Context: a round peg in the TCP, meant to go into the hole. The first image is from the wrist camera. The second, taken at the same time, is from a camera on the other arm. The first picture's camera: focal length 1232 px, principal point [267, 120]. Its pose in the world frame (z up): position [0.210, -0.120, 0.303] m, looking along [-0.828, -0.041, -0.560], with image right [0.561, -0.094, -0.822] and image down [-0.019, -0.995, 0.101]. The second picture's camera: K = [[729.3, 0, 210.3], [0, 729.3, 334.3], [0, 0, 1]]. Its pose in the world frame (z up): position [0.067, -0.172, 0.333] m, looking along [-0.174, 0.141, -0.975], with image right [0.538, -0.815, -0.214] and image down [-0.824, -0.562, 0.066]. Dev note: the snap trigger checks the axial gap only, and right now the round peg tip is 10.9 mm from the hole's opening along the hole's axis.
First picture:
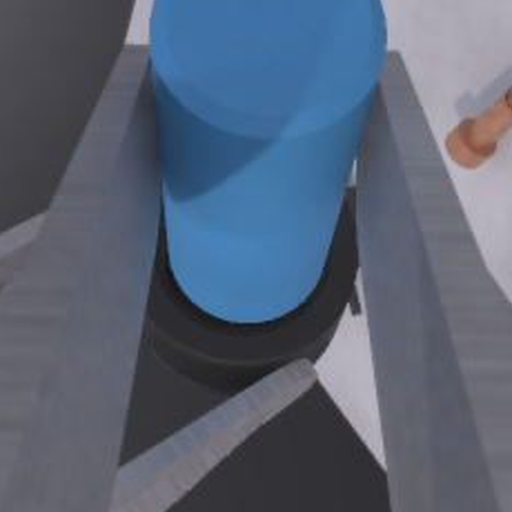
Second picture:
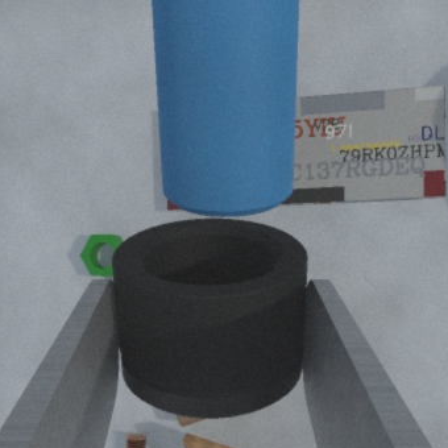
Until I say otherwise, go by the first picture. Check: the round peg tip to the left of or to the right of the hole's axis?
right
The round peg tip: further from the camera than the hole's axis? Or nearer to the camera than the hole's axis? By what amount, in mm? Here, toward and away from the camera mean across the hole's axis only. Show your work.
The first picture: tip at [247, 249], hole at [243, 247]
The second picture: tip at [227, 197], hole at [209, 252]
Let g be the gap along the axis, d the offset away from the first picture's camera, and s the offset to the right in the first picture
s ≈ 0.6 mm
In the first picture it looks -0.2 mm out along the axis: 0.31 g + 0.95 d - 0.01 s = -0.2
In the second picture it looks 9.2 mm out along the axis: 0.92 g + 0.25 d + 0.31 s = 9.2
Solving: g = 10.8 mm, d = -3.7 mm
Answer: 3.7 mm nearer
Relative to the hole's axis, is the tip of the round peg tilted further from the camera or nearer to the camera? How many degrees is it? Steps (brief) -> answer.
Tip at [247, 249]
50 mm back along its center line: [261, 97]
If it were straight, that would be at [263, 100]
The difference has a component of 2.2 px further from the camera
At about 8.89 px/mm, that's 2.2 / 8.89 = 0.2 mm
Its rear end leans asin(0.2 / 50) = 0° that way
Answer: 0°
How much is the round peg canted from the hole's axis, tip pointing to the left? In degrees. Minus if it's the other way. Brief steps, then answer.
Tip at [247, 249]
50 mm back along its center line: [261, 97]
If it were straight, that would be at [263, 100]
The difference has a component of 2.0 px to the left
At about 9.78 px/mm, that's 2.0 / 9.78 = 0.2 mm
Its rear end leans asin(0.2 / 50) = 0° that way
Answer: 0
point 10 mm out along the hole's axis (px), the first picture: [245, 225]
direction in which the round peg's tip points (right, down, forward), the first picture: [-0.04, 0.41, 0.91]
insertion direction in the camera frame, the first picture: [-0.05, 0.40, 0.92]
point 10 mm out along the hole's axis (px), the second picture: [208, 198]
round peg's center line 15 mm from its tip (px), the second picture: [226, 106]
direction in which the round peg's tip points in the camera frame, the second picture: [0.02, 0.87, 0.50]
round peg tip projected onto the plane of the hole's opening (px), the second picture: [228, 256]
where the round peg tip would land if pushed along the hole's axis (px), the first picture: [244, 271]
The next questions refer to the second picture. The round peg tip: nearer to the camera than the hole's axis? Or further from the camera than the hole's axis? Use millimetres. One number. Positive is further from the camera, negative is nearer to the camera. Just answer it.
-1.8
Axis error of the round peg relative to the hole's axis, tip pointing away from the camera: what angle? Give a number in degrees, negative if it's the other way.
0
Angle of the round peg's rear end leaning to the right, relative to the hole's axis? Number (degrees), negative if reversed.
0
